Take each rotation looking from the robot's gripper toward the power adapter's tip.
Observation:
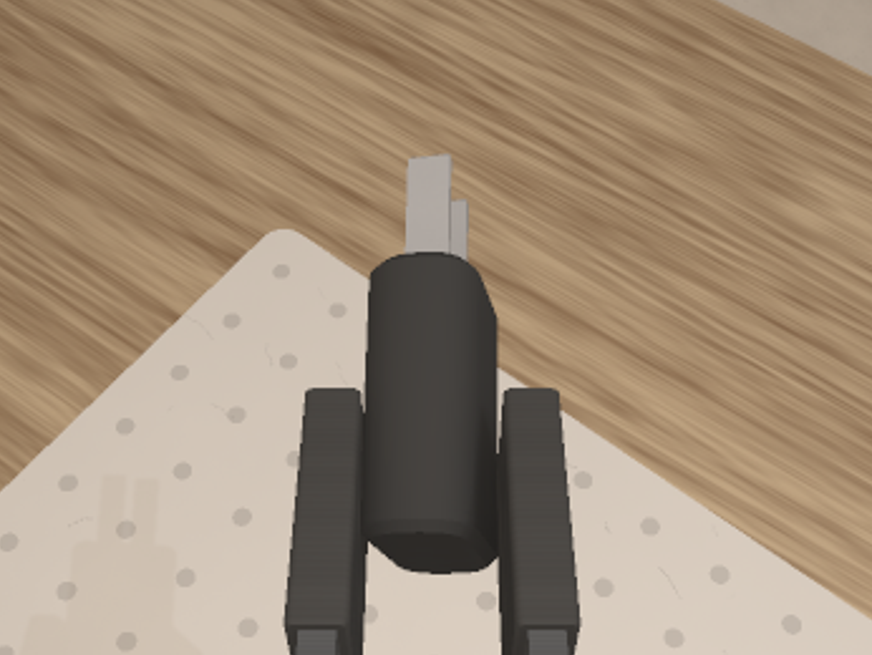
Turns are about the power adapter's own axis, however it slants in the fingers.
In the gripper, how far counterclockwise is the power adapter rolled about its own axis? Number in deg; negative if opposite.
12.8
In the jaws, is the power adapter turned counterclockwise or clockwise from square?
Counterclockwise
